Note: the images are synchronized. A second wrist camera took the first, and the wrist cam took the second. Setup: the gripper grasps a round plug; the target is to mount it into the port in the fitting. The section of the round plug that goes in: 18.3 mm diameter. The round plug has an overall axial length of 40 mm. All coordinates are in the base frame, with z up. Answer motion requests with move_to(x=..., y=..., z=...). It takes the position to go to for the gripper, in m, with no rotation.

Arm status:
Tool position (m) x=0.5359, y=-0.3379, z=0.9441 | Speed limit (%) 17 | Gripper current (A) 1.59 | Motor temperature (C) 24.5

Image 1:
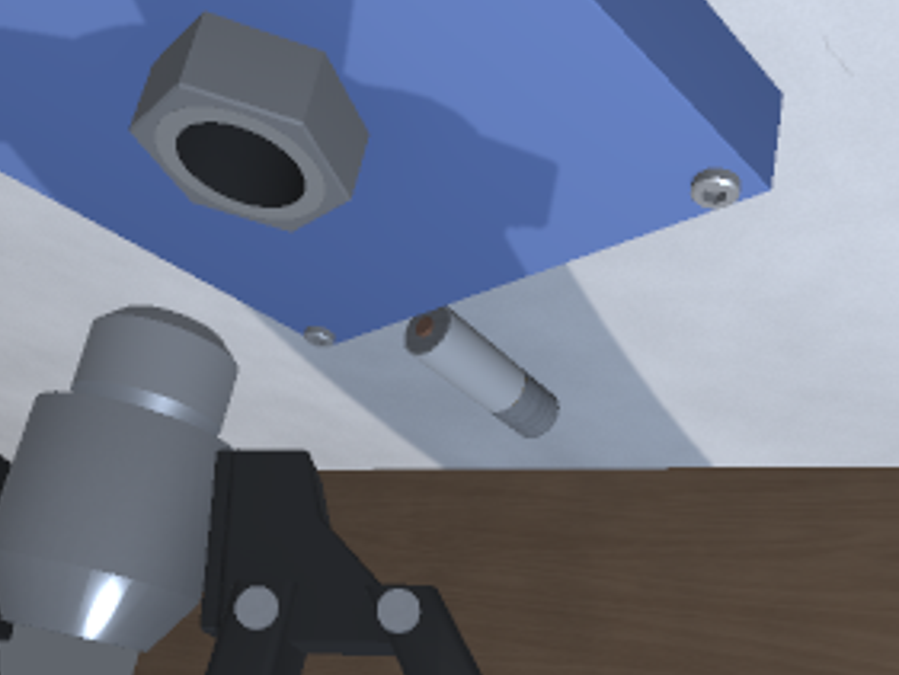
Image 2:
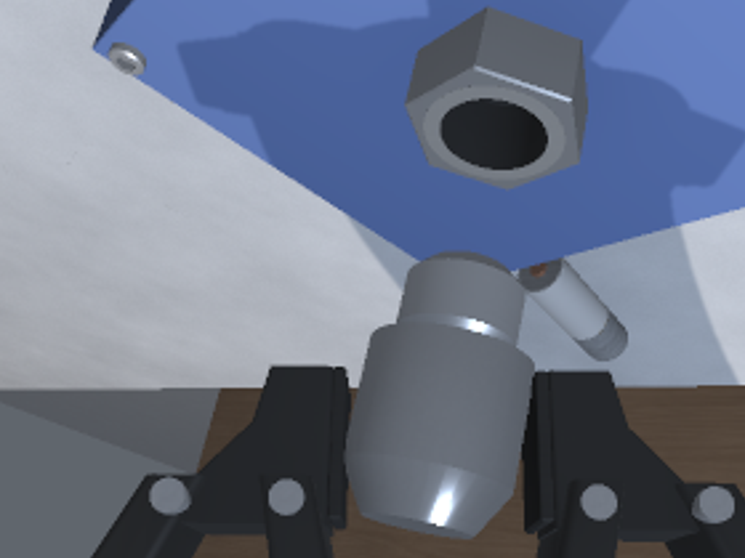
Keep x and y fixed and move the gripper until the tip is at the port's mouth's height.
move_to(x=0.5359, y=-0.3379, z=0.9152)
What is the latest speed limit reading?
17%
